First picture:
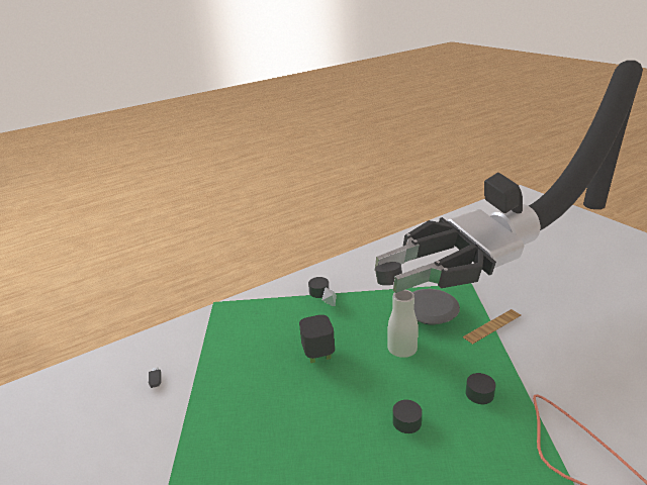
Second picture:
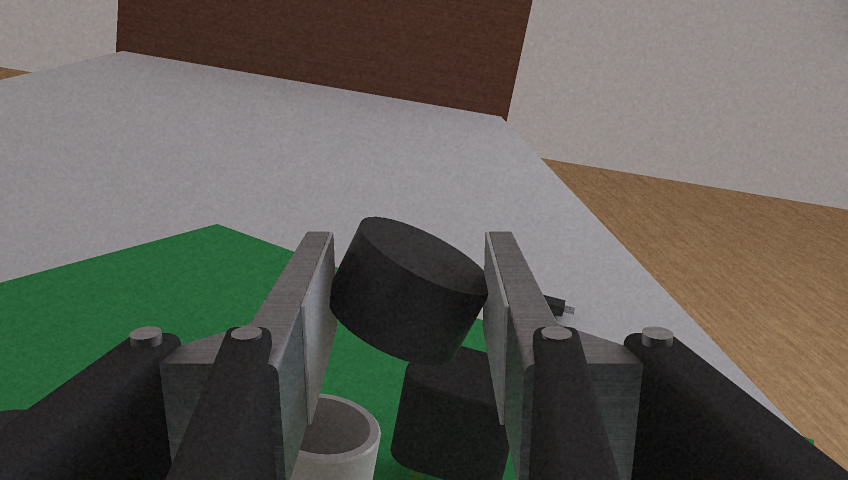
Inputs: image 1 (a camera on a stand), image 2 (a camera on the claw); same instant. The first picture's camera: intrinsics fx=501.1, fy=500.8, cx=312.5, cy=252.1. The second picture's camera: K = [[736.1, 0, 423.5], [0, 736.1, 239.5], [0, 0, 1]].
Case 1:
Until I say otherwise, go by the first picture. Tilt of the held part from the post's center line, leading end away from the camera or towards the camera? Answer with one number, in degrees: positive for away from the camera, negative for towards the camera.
-13

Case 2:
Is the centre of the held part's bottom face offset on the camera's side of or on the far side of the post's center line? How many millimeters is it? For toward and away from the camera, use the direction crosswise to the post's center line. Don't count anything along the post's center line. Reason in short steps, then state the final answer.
The first picture: leading end at [390, 280], post at [403, 295]
The second picture: leading end at [391, 322], post at [321, 424]
Let g be the gap along the axis, d the offset away from the first picture's camera, and s the offset to the right in the first picture
s ≈ -16.9 mm
In the first picture it looks 18.3 mm out along the axis: 0.8 g + 0.59 d + 0.01 s = 18.3
In the second picture it looks 24.3 mm out along the axis: 0.84 g - 0.34 d - 0.42 s = 24.3
Solving: g = 21.4 mm, d = 2.3 mm
Final answer: far side, 2.3 mm

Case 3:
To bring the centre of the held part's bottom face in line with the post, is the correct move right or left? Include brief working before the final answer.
Leading end at [390, 280], post at [403, 295]
Gap along the axis ≈ 21.3 mm
Pushed straight on, it lands at [390, 294]
Its miss has a component of 13.5 px left
Scale that way ≈ 0.8 px/mm
Offset = 13.5 / 0.8 = 16.9 mm
Final answer: right

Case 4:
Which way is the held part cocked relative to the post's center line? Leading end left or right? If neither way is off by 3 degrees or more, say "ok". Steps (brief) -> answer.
Leading end at [390, 280]
10 mm back along its center line: [389, 272]
If it were straight, that would be at [390, 273]
The difference has a component of 1.4 px left
At about 0.81 px/mm, that's 1.4 / 0.81 = 1.7 mm
Its top leans asin(1.7 / 10) = 10° that way, so its leading end points right
Final answer: right

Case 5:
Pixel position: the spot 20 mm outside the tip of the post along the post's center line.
[404, 282]

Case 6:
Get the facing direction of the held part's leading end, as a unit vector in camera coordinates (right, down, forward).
[0.20, 0.94, 0.29]

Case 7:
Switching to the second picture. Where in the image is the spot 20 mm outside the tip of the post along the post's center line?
[333, 343]

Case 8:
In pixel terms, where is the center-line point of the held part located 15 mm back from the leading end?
[420, 267]

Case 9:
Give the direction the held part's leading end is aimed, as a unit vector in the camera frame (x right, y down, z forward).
[-0.44, 0.85, 0.27]

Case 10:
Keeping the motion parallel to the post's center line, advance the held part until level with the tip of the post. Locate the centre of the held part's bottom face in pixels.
[376, 403]
